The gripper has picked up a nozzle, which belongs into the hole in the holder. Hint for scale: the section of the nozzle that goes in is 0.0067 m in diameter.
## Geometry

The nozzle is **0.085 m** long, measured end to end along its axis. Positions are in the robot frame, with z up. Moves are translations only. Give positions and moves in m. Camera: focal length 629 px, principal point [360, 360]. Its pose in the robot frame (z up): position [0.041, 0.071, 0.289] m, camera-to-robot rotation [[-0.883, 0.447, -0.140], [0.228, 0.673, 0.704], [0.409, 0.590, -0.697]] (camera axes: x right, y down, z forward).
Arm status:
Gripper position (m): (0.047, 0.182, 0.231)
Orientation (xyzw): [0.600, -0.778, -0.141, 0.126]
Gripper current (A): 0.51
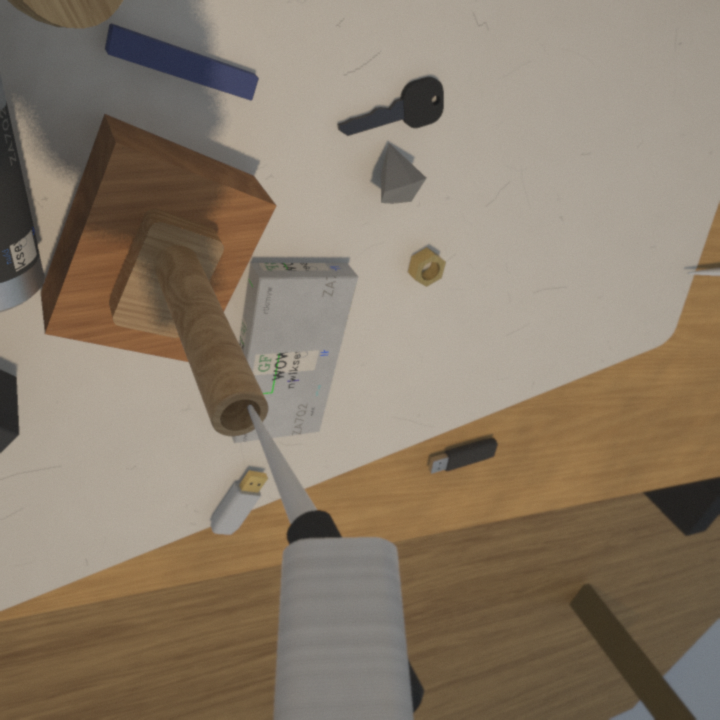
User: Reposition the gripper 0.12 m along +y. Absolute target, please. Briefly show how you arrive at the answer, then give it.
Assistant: Now at (0.047, 0.182, 0.231)
Move by (0.000, 0.120, 0.000)
x: 0.047 + 0.000 = 0.047
y: 0.182 + 0.120 = 0.302
z: 0.231 + 0.000 = 0.231
So: (0.047, 0.302, 0.231)

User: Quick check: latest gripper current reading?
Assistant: 0.51 A
